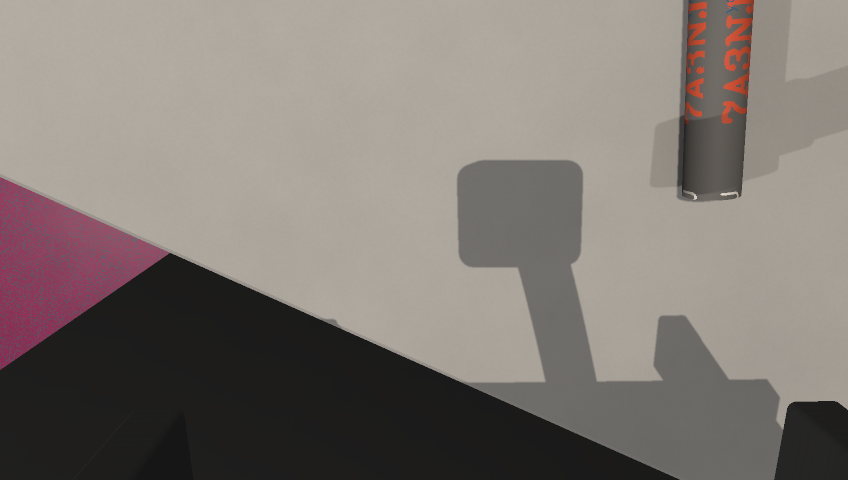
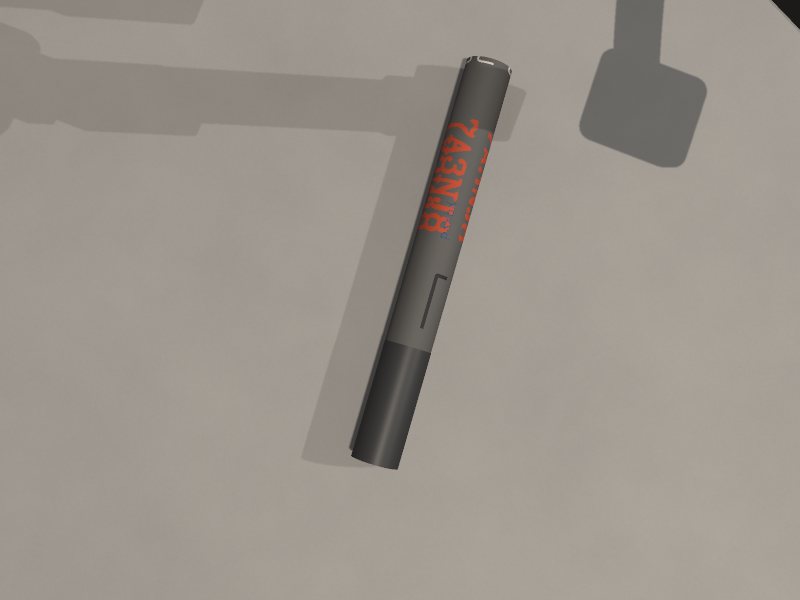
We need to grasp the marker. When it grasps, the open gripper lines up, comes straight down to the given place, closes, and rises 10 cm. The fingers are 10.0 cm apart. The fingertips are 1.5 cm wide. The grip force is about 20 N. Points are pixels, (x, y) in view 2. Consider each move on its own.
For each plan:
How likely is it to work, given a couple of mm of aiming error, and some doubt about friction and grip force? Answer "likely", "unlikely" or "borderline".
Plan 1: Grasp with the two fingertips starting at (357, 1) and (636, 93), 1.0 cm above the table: borderline
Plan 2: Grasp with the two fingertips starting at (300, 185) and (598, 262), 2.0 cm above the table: unlikely
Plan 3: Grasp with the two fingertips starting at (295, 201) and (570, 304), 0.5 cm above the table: likely
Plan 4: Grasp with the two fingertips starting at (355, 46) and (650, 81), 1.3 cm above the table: unlikely
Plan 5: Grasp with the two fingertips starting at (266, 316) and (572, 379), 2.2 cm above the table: unlikely
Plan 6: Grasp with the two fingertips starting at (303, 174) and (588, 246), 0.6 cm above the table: likely
